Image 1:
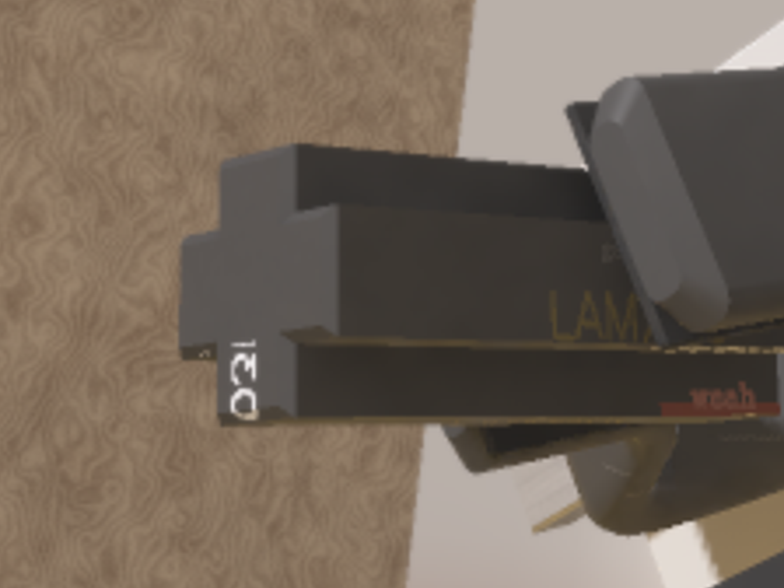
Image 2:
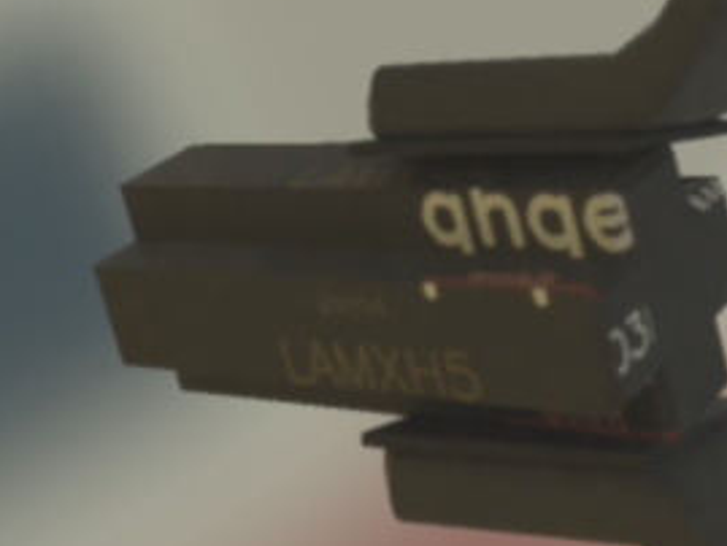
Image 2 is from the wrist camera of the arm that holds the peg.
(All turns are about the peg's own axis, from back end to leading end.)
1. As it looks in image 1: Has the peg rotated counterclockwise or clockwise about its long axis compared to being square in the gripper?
clockwise

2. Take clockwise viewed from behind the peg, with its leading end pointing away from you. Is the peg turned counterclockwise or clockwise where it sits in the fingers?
counterclockwise

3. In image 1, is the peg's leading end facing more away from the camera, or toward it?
toward

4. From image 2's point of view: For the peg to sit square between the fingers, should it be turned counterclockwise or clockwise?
clockwise

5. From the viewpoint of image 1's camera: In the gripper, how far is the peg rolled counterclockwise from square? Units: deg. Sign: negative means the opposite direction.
-19
